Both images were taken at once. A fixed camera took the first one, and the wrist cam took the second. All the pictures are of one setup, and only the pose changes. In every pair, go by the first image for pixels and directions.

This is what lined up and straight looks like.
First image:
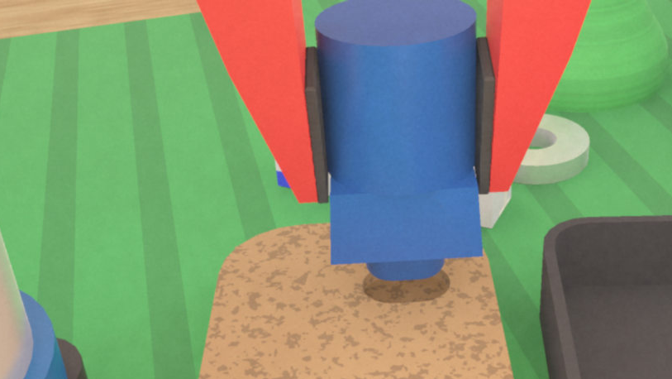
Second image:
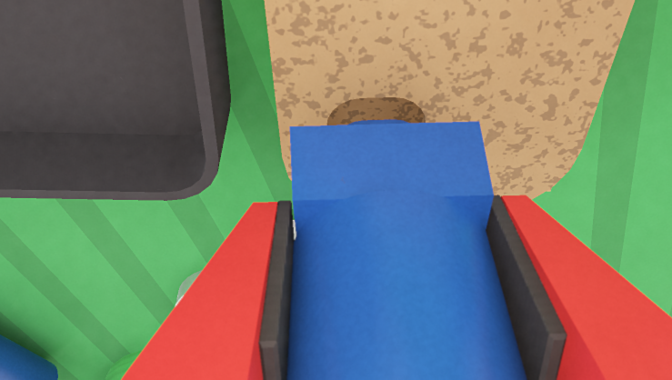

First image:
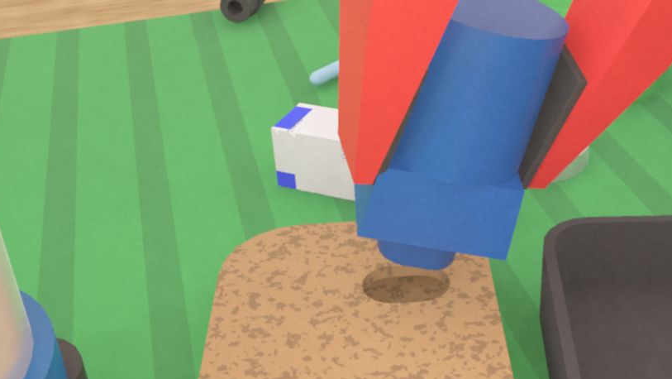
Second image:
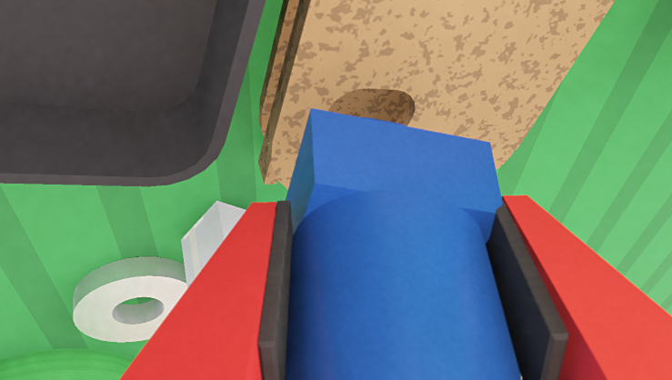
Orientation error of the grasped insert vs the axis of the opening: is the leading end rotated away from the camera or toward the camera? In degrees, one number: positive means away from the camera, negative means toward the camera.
0

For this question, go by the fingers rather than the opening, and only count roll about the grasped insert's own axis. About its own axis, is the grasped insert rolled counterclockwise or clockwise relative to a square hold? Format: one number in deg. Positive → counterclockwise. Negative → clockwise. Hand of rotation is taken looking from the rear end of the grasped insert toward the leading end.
-15

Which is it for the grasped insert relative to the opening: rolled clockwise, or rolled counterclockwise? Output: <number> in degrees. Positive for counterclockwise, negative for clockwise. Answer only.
+2

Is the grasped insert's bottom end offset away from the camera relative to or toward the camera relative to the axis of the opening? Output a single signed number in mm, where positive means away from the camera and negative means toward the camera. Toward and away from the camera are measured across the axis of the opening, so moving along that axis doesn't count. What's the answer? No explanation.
-0.6

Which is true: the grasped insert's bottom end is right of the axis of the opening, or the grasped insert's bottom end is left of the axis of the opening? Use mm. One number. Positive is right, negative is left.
+2.2
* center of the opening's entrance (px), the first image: [406, 283]
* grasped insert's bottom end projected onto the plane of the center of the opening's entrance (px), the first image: [415, 284]

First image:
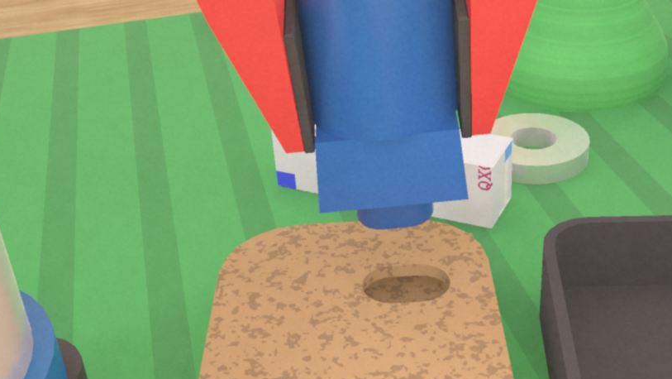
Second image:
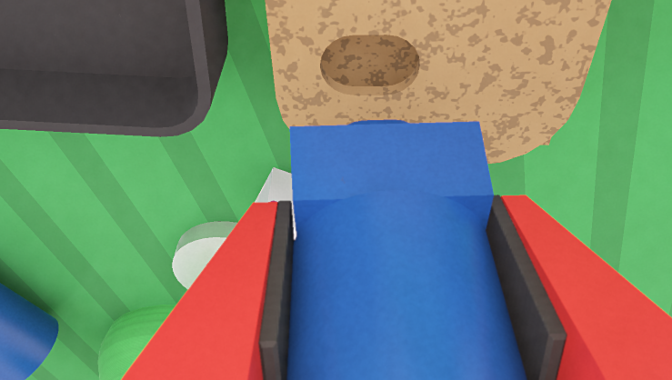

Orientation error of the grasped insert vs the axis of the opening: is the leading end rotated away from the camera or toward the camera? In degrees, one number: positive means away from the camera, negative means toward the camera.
0

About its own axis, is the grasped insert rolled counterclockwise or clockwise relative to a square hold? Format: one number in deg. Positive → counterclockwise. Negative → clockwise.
0

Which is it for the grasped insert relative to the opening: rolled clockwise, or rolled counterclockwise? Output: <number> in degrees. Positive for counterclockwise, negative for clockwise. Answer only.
0

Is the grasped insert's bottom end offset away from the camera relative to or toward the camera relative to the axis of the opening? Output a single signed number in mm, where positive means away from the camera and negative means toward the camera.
+9.5

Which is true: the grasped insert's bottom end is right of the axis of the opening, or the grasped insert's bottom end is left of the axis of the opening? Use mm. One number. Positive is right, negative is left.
-1.8
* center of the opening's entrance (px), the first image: [406, 283]
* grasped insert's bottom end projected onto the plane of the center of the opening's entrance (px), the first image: [397, 259]

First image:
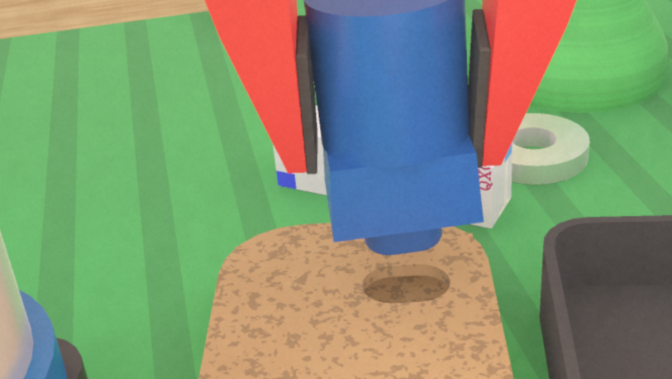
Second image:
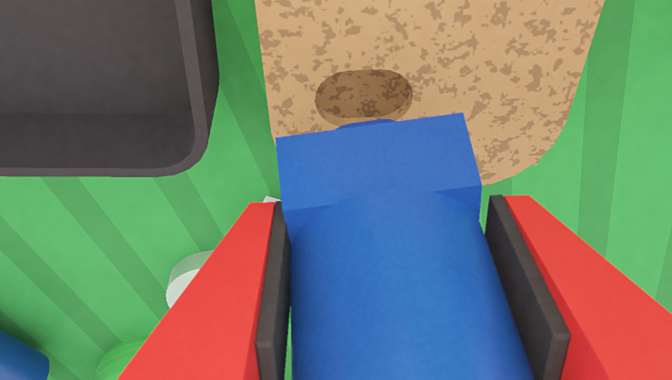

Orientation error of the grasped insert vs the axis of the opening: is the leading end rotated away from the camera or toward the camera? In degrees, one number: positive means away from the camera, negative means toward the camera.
0

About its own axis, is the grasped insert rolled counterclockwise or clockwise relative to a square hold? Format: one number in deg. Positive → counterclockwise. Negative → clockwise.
+5

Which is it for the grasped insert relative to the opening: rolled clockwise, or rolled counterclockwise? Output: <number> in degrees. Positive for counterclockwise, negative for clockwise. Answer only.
+5

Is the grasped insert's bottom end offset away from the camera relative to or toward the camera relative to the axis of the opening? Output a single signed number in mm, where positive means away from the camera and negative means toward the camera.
+3.6

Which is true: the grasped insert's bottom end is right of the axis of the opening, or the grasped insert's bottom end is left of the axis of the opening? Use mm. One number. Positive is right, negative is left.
-0.1
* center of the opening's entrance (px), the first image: [406, 283]
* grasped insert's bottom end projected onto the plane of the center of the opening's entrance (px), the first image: [405, 273]

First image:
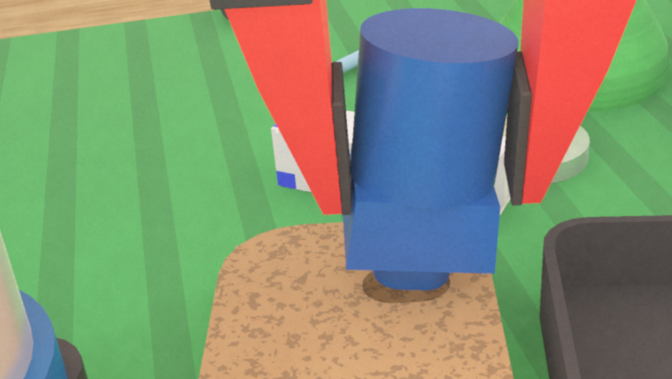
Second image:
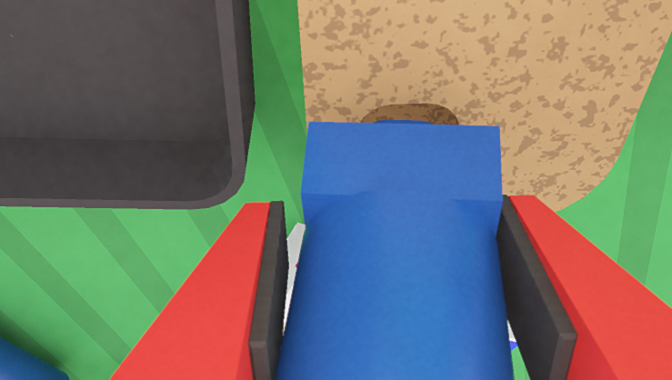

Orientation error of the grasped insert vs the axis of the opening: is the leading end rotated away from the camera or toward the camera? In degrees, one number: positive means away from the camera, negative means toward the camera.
0

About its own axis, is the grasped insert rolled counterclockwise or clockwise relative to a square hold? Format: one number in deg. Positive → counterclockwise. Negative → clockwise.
+2

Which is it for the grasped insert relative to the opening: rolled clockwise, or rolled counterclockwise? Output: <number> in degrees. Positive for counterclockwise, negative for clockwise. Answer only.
+2

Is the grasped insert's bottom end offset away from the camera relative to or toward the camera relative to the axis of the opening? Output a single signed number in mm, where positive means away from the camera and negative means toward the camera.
+1.4

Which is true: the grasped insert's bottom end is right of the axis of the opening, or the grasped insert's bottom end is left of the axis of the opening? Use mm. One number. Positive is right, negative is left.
+1.1
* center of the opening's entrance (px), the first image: [406, 283]
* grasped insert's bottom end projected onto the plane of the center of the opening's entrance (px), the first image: [410, 279]
